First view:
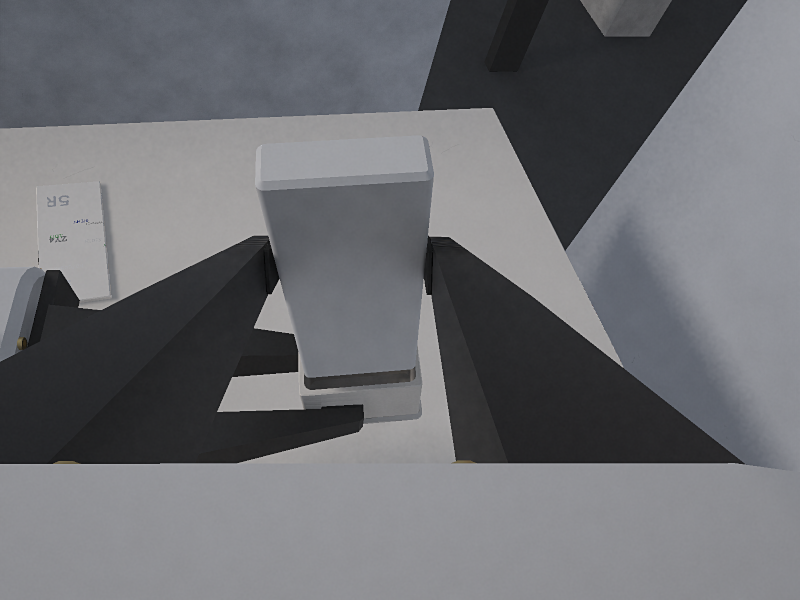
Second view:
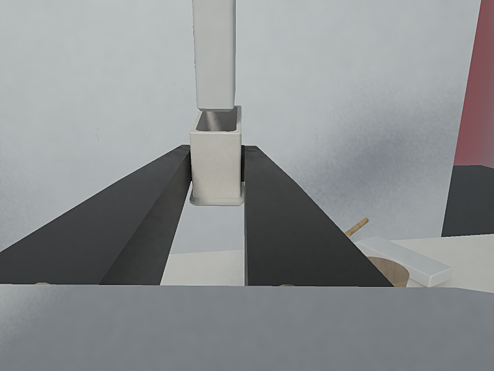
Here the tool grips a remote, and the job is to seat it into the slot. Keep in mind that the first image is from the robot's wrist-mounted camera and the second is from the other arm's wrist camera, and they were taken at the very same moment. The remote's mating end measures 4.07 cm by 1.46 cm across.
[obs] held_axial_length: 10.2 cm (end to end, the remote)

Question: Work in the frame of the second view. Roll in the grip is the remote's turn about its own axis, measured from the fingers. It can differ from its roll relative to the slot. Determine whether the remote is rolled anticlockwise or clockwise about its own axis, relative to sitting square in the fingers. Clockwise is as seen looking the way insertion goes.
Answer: Anticlockwise
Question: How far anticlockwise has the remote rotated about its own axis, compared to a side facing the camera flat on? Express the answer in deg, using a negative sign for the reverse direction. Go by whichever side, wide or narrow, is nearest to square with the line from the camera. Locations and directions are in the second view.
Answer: -4
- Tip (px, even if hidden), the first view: [359, 357]
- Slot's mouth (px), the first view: [359, 366]
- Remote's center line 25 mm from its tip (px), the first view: [356, 324]
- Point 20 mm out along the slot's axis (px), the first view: [357, 341]
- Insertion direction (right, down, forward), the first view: [-0.02, 0.53, 0.85]
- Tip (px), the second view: [218, 100]
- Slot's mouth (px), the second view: [218, 117]
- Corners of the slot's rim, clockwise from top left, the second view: [204, 105], [237, 106], [236, 131], [194, 131]
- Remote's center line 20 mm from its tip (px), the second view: [217, 52]
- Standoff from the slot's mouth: 7 mm
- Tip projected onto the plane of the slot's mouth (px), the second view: [218, 117]
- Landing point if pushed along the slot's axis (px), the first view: [359, 365]
